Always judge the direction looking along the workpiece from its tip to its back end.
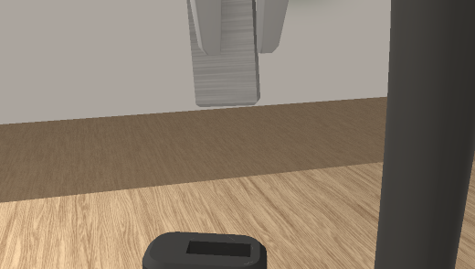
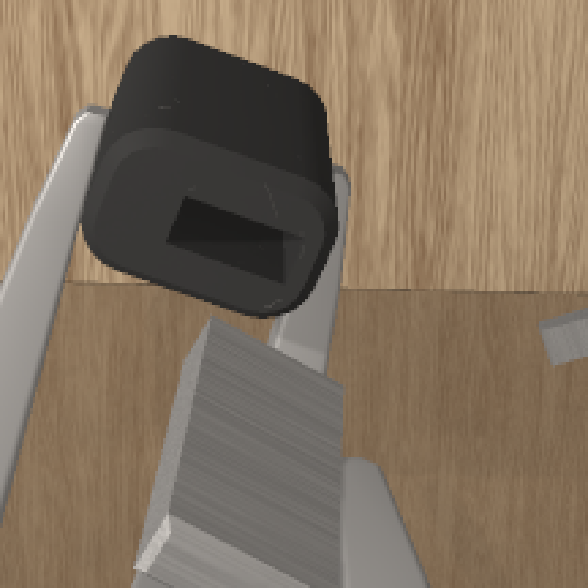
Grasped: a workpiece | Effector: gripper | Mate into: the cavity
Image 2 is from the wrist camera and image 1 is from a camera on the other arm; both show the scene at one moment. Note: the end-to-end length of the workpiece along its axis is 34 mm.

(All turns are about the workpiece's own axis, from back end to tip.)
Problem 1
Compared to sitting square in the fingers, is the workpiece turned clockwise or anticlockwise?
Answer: Anticlockwise
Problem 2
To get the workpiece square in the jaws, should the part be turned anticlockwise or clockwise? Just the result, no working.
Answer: Clockwise
